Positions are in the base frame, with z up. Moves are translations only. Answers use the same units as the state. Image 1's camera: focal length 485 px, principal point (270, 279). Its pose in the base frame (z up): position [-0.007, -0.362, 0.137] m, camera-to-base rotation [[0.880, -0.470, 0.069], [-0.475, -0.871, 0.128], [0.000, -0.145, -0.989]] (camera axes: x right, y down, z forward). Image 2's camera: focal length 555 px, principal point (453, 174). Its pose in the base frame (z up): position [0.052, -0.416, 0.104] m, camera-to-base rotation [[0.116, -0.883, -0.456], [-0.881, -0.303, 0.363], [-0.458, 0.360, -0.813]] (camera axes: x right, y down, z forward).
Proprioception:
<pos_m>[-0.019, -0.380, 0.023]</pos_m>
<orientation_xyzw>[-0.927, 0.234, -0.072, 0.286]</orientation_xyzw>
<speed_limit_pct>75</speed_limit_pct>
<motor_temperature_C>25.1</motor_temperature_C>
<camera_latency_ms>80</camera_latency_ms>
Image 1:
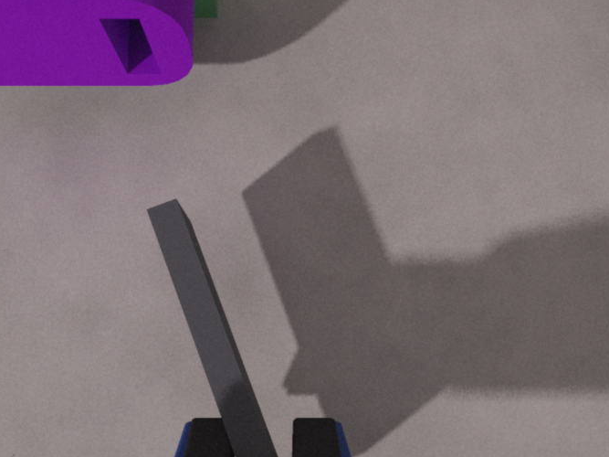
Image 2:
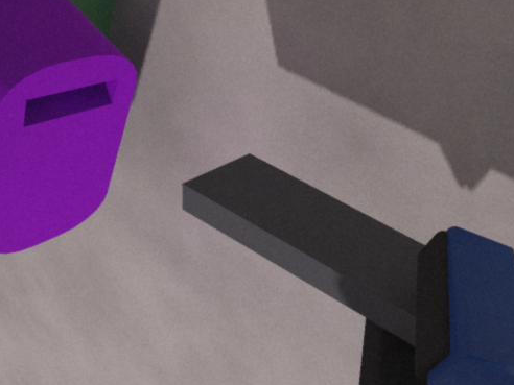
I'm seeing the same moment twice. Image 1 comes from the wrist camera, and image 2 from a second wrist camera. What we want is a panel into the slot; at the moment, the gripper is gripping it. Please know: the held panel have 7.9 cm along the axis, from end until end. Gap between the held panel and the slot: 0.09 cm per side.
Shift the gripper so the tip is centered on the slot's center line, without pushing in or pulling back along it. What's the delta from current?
[-0.007, 0.004, 0.007]
